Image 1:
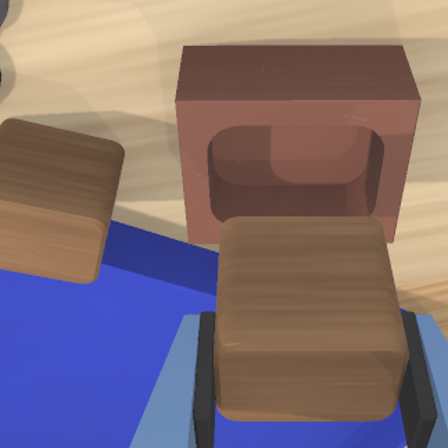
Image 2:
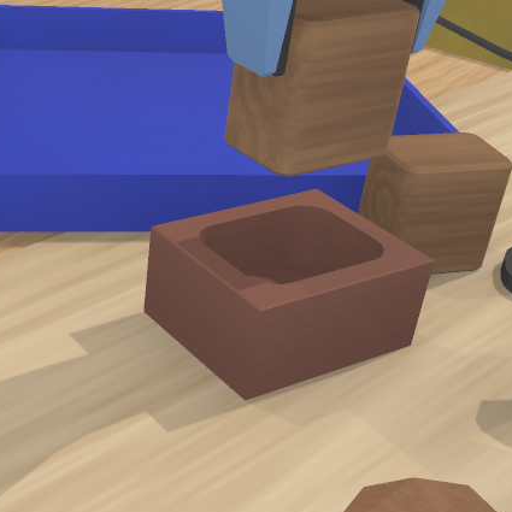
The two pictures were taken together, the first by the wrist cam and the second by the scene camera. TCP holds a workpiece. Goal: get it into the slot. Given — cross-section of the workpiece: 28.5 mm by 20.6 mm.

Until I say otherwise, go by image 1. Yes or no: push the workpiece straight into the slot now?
Yes. It's lined up and straight, so push it straight in.

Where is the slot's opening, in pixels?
[294, 180]

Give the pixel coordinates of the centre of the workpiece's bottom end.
[299, 254]

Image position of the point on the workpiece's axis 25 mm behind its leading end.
[307, 371]

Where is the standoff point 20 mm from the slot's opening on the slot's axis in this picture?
[299, 250]

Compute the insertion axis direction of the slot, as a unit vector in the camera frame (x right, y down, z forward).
[-0.01, -0.67, 0.74]

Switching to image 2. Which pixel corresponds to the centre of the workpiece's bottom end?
[305, 148]

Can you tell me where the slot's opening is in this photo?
[291, 242]

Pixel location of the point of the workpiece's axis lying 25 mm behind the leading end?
[329, 18]

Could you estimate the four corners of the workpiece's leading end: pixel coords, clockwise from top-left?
[222, 141], [325, 122], [388, 155], [282, 178]

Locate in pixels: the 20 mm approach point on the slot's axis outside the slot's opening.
[308, 151]

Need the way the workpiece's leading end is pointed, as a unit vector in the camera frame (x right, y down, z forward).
[-0.07, 0.79, 0.61]

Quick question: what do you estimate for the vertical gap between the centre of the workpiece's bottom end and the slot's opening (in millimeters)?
20 mm

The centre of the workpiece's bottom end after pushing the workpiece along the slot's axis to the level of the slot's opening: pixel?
[288, 240]

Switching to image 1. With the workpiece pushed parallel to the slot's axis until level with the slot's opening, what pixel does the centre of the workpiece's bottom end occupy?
[294, 183]
